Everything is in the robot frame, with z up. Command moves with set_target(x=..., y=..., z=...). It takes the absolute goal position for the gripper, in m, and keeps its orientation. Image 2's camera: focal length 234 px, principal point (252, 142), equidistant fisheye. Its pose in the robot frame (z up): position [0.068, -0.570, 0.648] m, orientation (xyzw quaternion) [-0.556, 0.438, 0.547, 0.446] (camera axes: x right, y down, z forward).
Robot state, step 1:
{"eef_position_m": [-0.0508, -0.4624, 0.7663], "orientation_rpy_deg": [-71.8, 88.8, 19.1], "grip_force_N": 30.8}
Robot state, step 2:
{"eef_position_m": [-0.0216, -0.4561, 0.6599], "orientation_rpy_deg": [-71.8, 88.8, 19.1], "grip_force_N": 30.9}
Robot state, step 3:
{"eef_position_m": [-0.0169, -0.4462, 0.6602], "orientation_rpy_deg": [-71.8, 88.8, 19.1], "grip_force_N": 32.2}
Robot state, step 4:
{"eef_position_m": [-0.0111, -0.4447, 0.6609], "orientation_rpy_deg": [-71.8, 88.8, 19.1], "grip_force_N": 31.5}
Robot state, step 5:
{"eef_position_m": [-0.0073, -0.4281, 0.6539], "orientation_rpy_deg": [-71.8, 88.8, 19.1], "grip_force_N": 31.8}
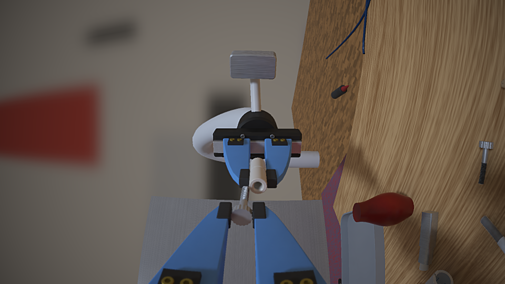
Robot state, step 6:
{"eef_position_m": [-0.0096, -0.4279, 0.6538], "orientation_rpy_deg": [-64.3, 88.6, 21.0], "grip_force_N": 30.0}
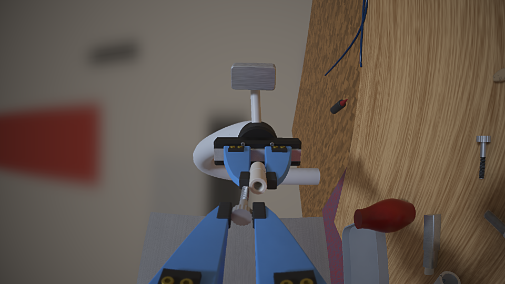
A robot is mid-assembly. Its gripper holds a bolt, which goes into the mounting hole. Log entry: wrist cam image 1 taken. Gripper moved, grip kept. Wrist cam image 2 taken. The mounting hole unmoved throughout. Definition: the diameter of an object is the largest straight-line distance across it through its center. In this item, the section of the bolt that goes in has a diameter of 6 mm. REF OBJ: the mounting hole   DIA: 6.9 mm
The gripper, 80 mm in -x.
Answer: set_target(x=-0.0896, y=-0.4279, z=0.6538)

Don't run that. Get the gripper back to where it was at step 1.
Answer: set_target(x=-0.0508, y=-0.4624, z=0.7663)
